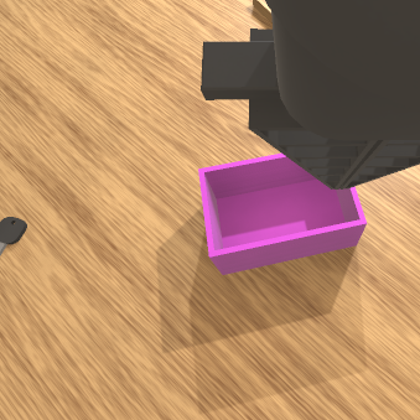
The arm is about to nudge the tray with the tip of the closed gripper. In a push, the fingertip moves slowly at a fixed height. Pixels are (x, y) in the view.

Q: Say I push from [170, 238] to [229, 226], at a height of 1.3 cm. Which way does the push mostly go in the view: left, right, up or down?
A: right

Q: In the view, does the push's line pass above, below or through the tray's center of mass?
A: Through it

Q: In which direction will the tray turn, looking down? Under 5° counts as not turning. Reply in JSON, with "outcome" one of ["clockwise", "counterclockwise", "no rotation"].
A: {"outcome": "no rotation"}
